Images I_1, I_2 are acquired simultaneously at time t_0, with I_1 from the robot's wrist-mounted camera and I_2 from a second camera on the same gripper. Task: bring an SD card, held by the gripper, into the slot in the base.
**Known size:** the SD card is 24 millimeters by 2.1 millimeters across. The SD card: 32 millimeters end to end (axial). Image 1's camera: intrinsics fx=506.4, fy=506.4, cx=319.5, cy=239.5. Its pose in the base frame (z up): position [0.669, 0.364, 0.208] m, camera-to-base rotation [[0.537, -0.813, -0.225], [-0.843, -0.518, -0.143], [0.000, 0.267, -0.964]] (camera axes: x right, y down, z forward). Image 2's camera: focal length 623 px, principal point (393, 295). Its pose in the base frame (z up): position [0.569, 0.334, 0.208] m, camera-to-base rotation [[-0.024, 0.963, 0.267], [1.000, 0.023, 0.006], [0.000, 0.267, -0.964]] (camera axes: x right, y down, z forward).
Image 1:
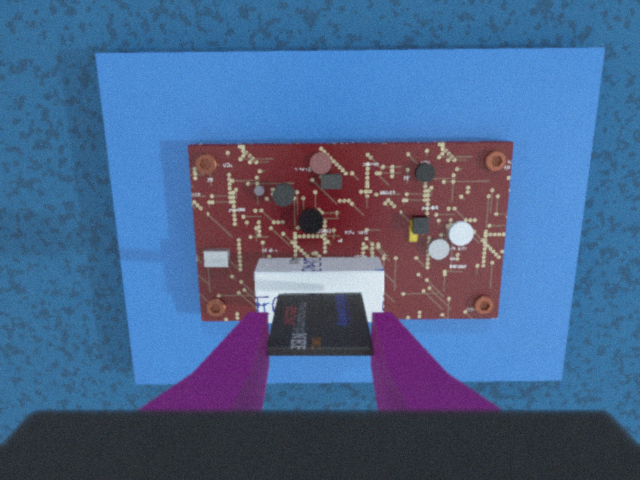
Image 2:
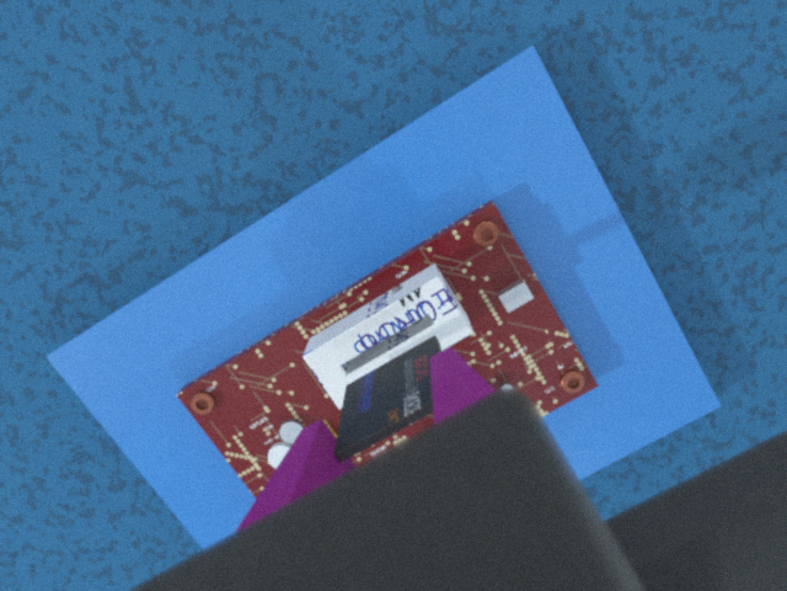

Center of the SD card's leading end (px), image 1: (320, 298)
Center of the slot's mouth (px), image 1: (319, 297)
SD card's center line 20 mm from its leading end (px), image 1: (320, 328)
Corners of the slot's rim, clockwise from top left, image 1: (277, 293), (361, 292), (361, 302), (278, 302)
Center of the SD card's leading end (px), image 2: (392, 363)
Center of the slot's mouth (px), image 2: (387, 345)
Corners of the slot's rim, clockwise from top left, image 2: (341, 365), (428, 314), (435, 324), (347, 375)
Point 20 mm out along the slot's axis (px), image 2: (386, 378)
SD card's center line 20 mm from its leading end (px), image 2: (392, 400)
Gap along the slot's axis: 6.4 mm
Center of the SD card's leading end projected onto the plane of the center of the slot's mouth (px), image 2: (392, 353)
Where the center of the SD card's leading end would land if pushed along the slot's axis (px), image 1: (320, 290)
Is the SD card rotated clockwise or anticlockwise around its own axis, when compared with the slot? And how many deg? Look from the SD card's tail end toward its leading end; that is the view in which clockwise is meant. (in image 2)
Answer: 1 deg clockwise
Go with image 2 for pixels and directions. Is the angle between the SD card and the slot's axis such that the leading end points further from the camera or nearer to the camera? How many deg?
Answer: 0 deg
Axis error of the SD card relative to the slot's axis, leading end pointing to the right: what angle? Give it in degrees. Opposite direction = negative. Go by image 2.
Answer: 0
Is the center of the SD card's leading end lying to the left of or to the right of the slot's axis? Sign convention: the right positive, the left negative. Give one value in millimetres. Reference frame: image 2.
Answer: 1.2
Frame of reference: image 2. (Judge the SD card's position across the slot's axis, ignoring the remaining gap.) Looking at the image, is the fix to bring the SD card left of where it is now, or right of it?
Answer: The fix is to bring it left.
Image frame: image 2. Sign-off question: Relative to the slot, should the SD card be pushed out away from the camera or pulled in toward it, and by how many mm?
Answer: In toward the camera, 2.2 mm
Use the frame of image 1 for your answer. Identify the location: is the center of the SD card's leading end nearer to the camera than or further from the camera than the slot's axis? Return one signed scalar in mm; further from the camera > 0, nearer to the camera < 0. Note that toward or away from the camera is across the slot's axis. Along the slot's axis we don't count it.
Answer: -2.5
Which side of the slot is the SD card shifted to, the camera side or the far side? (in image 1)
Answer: The camera side, 2.5 mm.
